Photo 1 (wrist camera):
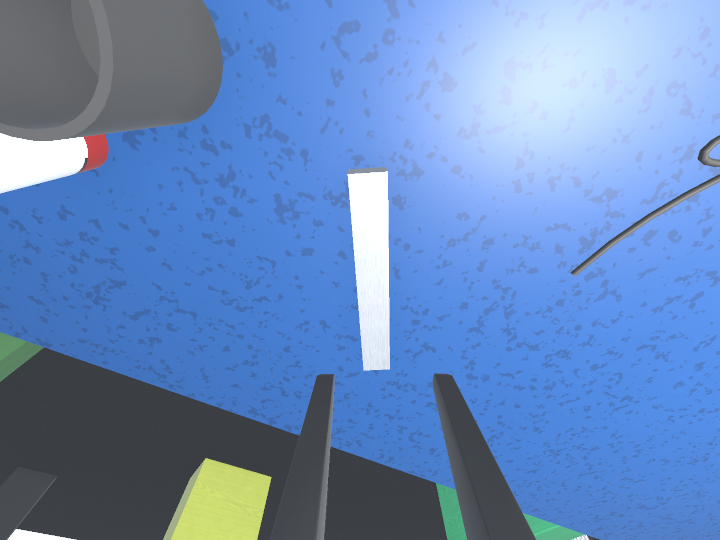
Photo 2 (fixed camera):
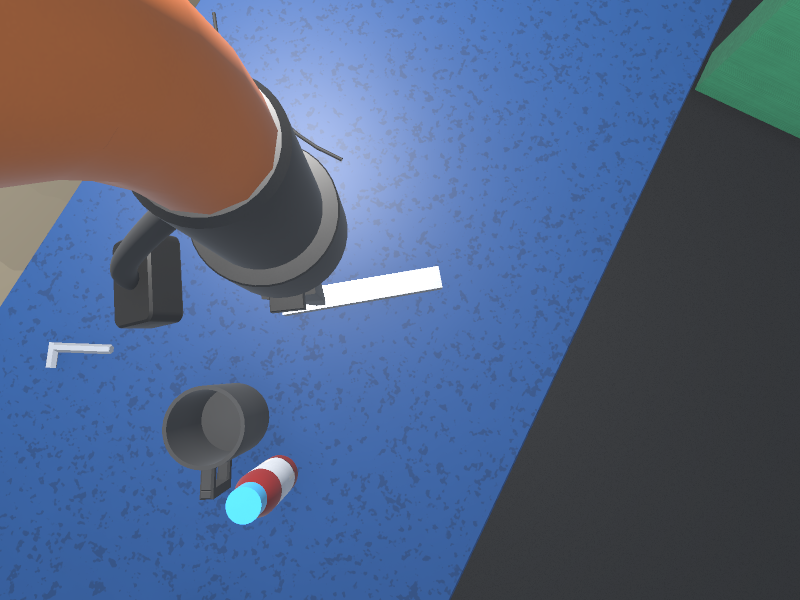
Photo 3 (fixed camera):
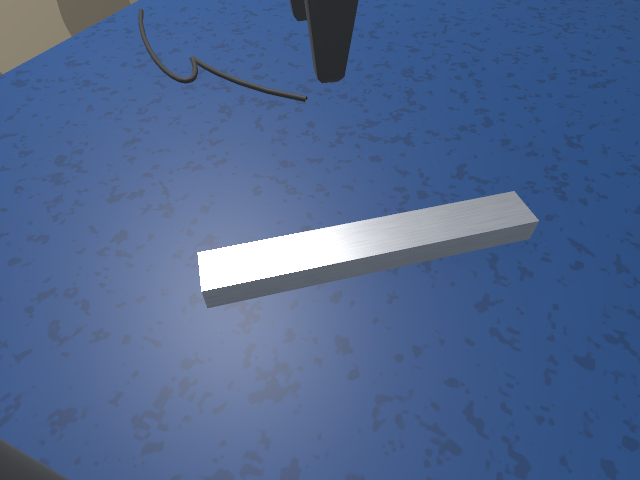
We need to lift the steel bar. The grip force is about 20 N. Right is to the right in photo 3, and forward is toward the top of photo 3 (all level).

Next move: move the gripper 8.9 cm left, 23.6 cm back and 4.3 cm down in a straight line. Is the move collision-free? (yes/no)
no
